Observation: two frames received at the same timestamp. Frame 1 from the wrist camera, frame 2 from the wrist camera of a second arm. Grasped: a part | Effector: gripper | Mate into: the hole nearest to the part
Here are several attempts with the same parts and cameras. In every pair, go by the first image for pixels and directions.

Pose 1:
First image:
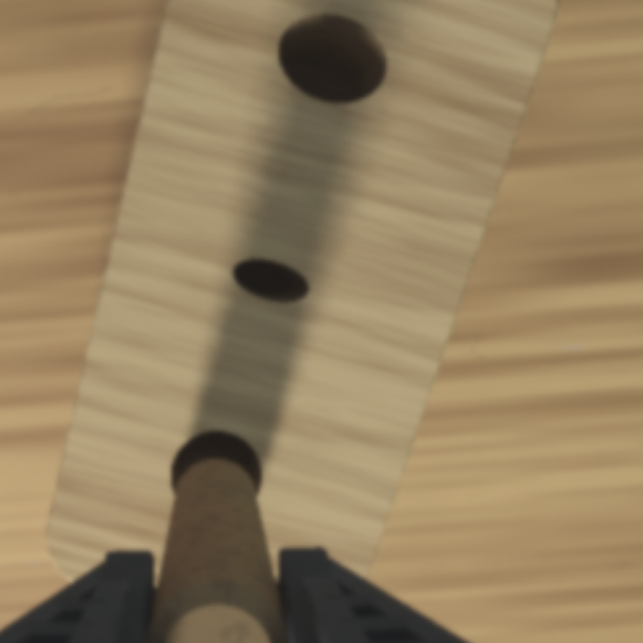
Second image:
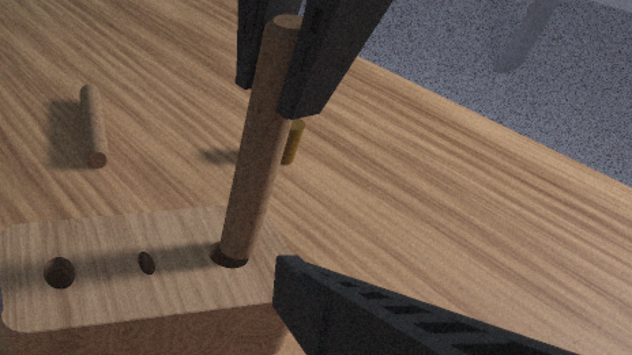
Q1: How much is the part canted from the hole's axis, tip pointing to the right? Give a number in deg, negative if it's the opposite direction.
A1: 0
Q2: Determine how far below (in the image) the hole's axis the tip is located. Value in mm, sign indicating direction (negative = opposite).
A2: 3.9

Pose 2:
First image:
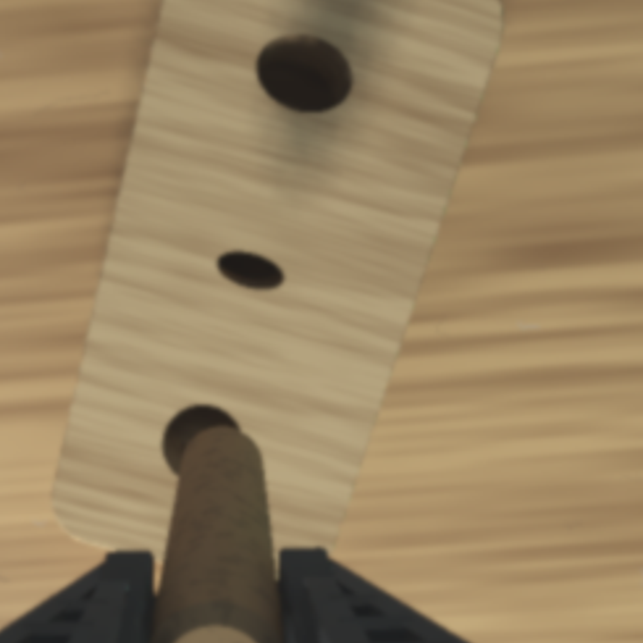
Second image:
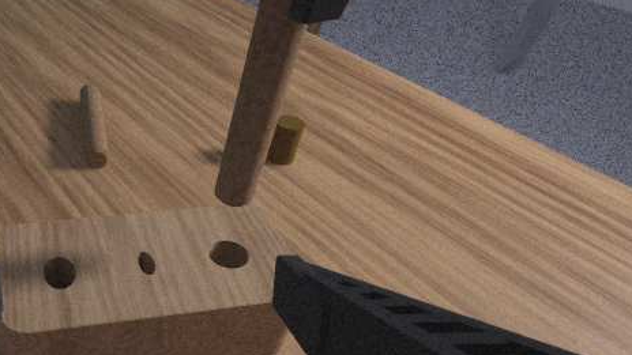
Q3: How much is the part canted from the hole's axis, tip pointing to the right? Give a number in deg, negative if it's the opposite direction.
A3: 1
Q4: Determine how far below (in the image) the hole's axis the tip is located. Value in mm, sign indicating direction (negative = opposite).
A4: -2.0

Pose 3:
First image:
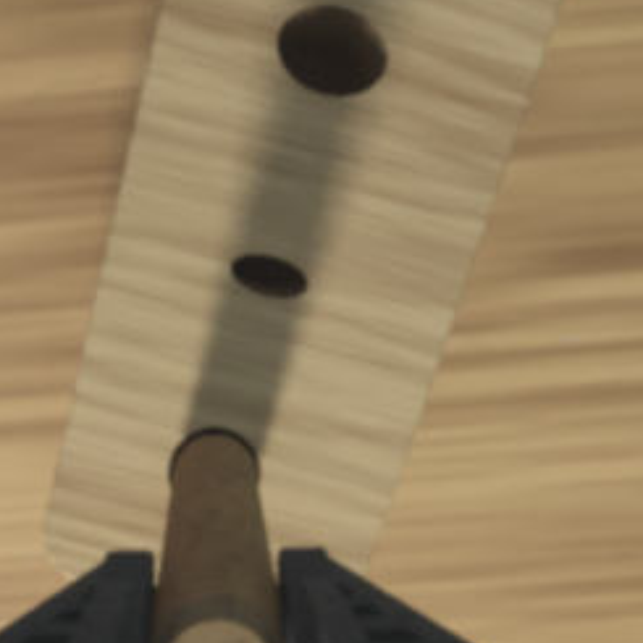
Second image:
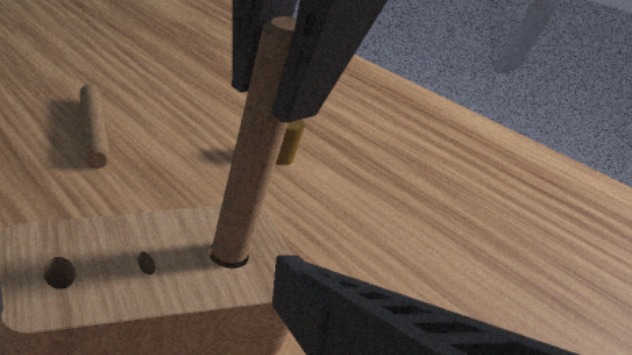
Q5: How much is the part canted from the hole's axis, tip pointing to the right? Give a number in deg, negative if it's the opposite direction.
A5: 0
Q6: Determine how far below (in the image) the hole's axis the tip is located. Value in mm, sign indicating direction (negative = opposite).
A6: 0.0
